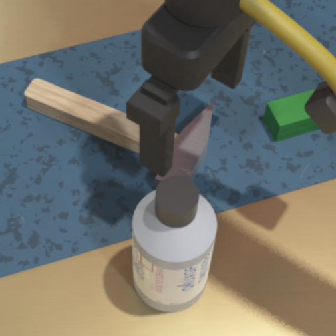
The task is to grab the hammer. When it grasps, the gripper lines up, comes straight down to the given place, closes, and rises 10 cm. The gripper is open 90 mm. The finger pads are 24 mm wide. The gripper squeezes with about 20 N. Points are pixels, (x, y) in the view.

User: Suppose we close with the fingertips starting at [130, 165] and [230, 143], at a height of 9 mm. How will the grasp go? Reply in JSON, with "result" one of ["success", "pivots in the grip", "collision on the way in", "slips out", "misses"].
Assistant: {"result": "success"}
